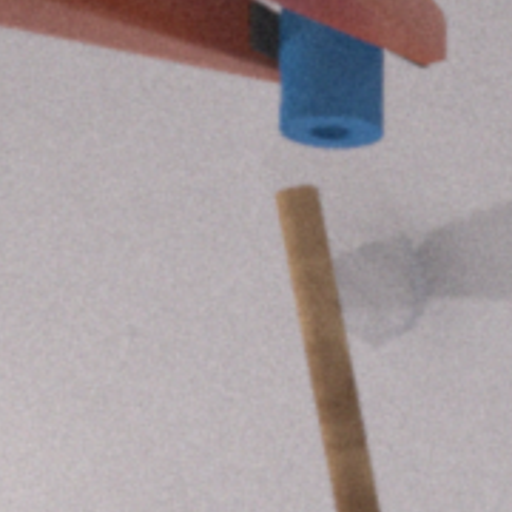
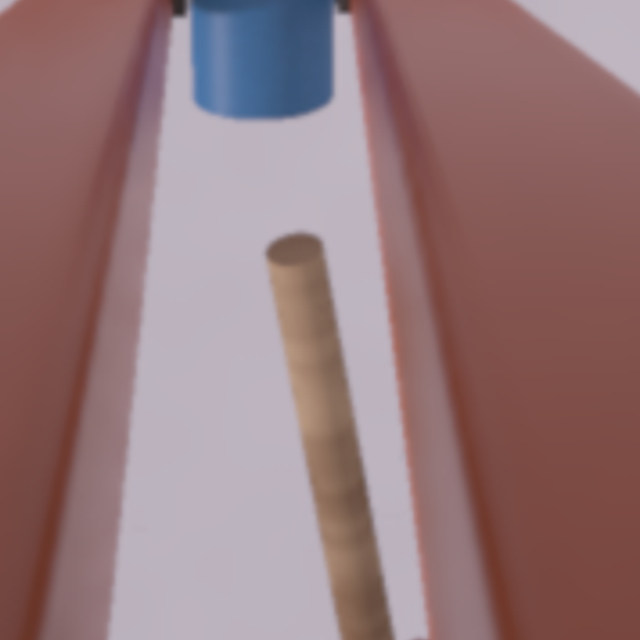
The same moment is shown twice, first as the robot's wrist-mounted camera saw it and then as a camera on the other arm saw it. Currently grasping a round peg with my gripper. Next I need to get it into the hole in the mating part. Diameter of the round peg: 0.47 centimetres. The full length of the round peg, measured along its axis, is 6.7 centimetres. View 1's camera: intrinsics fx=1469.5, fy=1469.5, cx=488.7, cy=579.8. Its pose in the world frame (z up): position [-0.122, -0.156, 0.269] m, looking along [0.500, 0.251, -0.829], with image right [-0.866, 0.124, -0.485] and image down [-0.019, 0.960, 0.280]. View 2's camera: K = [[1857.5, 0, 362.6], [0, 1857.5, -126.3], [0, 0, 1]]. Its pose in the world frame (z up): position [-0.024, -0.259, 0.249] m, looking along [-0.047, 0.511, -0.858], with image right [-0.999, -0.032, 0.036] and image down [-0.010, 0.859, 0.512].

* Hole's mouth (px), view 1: [331, 133]
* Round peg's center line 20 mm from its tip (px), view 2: [333, 454]
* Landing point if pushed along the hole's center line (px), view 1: [297, 104]
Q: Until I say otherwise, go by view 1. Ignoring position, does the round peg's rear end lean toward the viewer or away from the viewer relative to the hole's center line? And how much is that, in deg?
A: 0.8 degrees away
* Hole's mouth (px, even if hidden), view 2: [263, 95]
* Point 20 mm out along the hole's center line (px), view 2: [266, 317]
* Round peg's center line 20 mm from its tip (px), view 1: [332, 378]
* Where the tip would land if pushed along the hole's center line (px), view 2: [293, 137]
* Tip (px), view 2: [294, 248]
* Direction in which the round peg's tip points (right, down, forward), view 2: [-0.15, -0.92, -0.36]
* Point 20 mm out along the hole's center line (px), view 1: [330, 310]
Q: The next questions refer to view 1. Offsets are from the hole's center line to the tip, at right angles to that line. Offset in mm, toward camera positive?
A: 9.0 mm
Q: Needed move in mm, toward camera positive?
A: -9.0 mm
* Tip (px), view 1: [296, 192]
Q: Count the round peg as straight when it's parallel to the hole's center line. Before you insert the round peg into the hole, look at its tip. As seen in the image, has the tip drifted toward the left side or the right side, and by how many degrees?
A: The left side, 11.4 degrees
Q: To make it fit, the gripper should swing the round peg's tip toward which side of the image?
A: Right
